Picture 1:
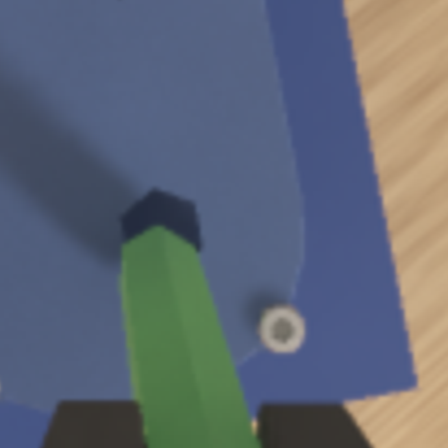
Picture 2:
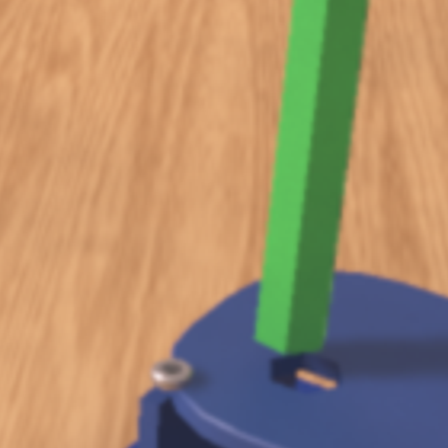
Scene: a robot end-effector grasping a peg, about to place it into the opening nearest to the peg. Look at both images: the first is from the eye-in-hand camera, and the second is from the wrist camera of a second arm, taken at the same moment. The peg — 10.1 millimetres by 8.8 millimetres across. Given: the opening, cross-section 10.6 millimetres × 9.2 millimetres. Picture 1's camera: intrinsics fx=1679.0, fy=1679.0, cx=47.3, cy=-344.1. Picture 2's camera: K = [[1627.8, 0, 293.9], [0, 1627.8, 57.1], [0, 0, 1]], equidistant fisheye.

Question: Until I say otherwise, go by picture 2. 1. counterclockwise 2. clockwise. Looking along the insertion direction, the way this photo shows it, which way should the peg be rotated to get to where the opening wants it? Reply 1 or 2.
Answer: 1

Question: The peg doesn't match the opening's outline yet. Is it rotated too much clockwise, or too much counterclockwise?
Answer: It's rotated too much clockwise.

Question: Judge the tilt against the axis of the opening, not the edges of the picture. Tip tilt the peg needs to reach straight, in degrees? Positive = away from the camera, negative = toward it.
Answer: +2°

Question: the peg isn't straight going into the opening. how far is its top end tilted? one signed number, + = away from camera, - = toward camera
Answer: +2°

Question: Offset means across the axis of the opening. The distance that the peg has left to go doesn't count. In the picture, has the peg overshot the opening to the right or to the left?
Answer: It has overshot to the left.

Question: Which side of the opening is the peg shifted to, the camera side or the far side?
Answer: The far side, 2.6 mm.

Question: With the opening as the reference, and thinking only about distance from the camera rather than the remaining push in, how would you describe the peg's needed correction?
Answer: Closer to the camera
